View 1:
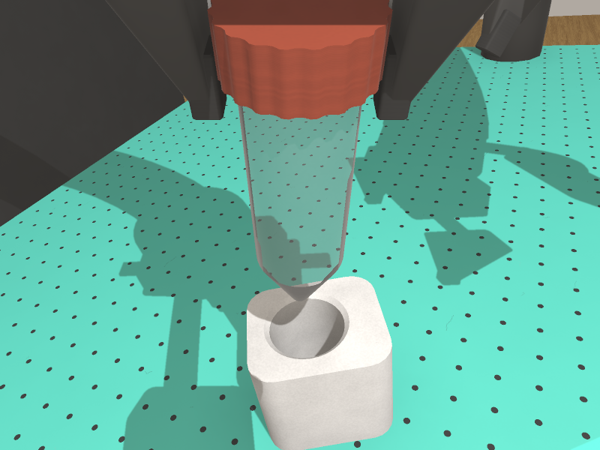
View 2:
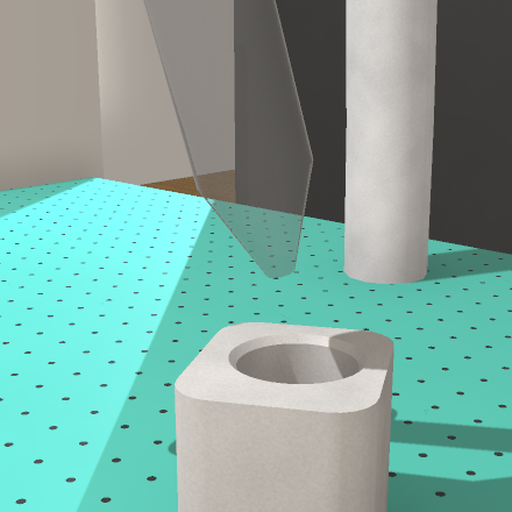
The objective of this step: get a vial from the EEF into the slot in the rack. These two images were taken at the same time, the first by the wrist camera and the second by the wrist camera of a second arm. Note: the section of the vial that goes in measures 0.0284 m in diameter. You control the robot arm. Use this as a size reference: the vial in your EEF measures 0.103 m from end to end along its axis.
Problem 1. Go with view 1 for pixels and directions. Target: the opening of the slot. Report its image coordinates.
(306, 323)

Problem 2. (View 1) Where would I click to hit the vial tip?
(299, 292)

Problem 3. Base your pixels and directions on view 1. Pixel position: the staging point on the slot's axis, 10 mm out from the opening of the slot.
(303, 306)

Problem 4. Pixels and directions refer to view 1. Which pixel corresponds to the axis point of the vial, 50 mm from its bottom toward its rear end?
(299, 197)

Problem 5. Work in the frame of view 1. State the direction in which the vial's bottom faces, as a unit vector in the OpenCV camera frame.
[0.00, 0.66, 0.75]

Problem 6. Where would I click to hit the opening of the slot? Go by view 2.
(297, 357)

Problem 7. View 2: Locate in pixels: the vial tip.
(280, 272)

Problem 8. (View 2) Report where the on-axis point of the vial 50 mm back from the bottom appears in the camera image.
(228, 71)

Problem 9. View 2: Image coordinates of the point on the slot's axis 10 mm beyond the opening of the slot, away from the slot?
(298, 319)

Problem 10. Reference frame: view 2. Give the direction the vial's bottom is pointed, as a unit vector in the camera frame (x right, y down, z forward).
[0.25, 0.92, 0.31]

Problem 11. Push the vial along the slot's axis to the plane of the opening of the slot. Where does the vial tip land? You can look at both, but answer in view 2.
(280, 355)

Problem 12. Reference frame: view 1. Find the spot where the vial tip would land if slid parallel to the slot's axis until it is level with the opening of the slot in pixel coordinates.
(307, 331)

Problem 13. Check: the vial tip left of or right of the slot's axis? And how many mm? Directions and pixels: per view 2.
Left, 4.4 mm

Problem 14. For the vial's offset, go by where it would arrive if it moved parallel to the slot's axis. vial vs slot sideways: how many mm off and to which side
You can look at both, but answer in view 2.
4.4 mm, left

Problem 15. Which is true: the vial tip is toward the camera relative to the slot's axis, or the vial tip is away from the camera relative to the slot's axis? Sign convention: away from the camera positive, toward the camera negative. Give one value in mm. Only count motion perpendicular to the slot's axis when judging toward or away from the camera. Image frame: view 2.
1.0

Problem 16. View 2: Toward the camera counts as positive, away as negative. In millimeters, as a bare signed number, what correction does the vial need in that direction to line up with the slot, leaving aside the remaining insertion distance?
1.0

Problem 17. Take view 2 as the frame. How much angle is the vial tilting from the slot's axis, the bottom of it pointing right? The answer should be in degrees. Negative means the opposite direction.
14

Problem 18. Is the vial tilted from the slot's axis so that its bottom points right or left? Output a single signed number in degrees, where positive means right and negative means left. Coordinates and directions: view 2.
14

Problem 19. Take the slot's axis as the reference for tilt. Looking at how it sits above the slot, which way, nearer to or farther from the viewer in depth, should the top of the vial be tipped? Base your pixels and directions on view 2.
Away from the viewer

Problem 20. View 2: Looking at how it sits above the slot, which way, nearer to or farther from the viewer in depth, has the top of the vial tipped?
Toward the viewer
